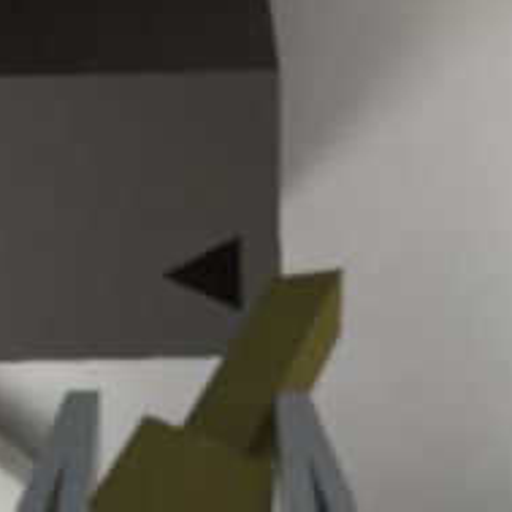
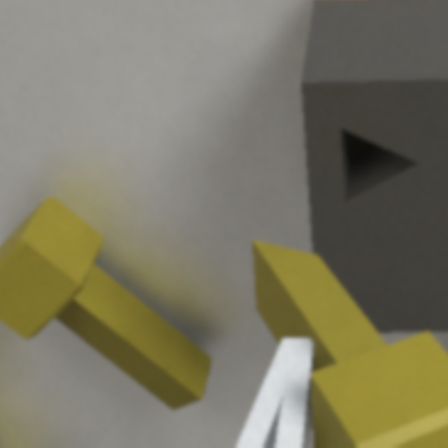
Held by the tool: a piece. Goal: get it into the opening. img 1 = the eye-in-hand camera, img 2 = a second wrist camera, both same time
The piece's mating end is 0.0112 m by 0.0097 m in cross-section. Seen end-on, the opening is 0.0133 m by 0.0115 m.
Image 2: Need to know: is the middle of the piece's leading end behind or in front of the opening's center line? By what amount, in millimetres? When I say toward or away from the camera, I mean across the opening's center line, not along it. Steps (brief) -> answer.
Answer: Image 2: tip at [274, 266], opening at [368, 164]
Image 1: tip at [319, 291], opening at [214, 274]
Let g be the gap along the axis, d the offset away from image 2's camera, and s the offset to the right in image 2
s ≈ -12.1 mm
In image 2 it looks 14.4 mm out along the axis: 0.57 g + 0.82 d + 0.05 s = 14.4
In image 1 it looks 2.3 mm out along the axis: 0.62 g - 0.78 d - 0.11 s = 2.3
Solving: g = 13.1 mm, d = 9.2 mm
=> behind, 9.2 mm
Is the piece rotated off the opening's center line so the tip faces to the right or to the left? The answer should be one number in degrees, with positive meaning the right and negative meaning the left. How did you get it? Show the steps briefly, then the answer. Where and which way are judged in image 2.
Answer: Tip at [274, 266]
30 mm back along its center line: [366, 399]
If it were straight, that would be at [247, 443]
The difference has a component of 114.9 px to the right
At about 8.59 px/mm, that's 114.9 / 8.59 = 13.4 mm
Its back end leans asin(13.4 / 30) = 27° that way, so its tip points to the left
=> -27
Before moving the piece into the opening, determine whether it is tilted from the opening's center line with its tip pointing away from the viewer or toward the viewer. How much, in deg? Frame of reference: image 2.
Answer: away, 10°
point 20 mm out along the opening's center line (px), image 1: [217, 380]
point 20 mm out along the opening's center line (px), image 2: [364, 253]
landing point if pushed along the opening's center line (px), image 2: [283, 208]
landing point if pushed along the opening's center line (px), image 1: [309, 227]
